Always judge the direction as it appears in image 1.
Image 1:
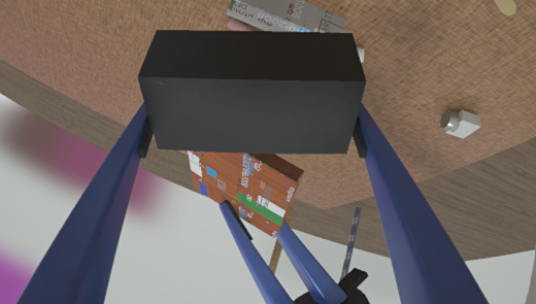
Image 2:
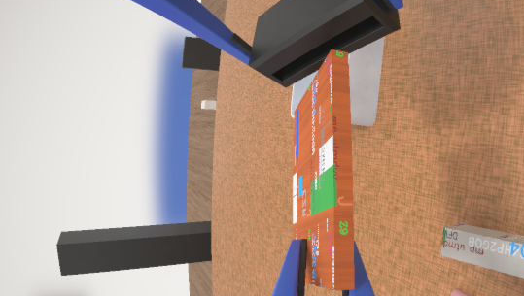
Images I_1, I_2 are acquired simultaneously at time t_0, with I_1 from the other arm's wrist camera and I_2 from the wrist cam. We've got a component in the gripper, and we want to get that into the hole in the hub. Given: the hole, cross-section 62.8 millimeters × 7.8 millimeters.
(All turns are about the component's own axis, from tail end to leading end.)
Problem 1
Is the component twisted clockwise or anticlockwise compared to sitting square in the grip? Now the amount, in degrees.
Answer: 17° anticlockwise
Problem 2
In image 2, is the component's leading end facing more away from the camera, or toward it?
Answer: Away
